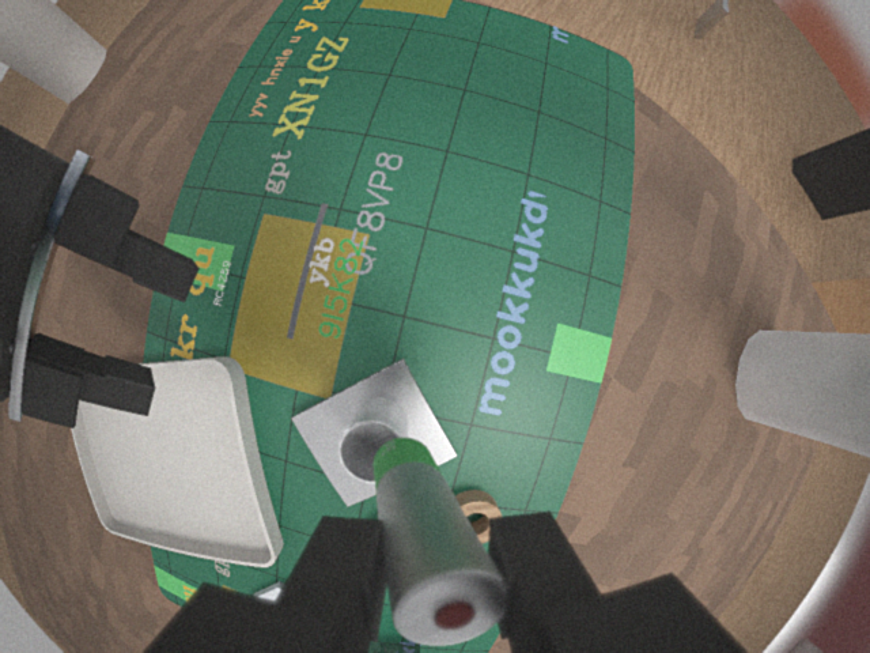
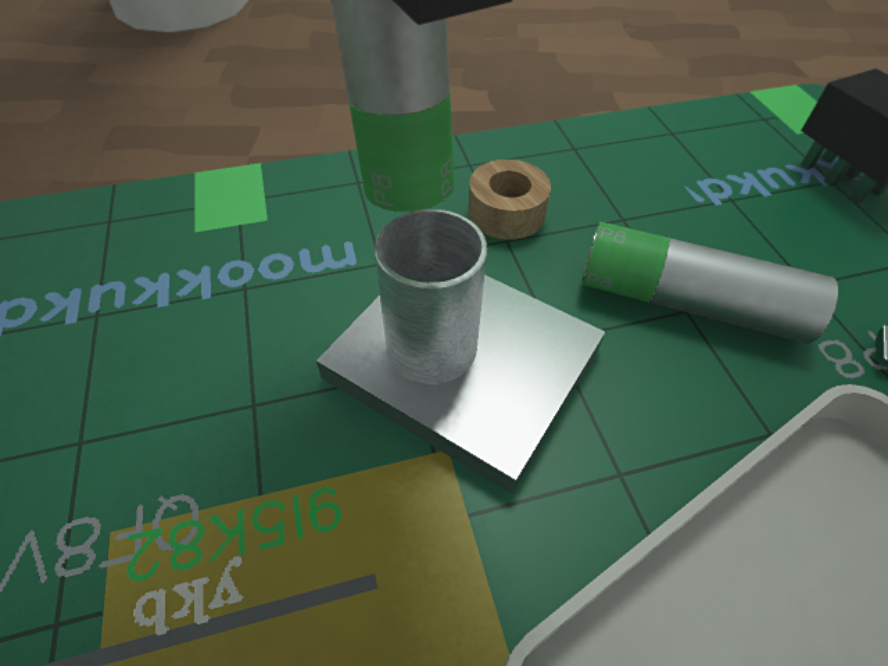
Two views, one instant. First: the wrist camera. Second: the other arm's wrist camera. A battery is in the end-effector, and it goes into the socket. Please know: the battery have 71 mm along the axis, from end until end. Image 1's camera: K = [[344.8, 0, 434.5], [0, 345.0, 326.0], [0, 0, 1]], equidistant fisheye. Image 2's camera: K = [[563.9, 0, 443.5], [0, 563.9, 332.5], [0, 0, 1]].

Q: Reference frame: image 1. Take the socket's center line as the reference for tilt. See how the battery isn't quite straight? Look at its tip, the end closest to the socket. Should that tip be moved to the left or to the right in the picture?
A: Right
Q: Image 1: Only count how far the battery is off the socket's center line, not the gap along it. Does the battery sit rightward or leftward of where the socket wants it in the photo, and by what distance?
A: Rightward, 11.9 mm
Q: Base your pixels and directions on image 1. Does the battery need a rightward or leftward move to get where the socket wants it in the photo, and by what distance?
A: Leftward, 11.9 mm
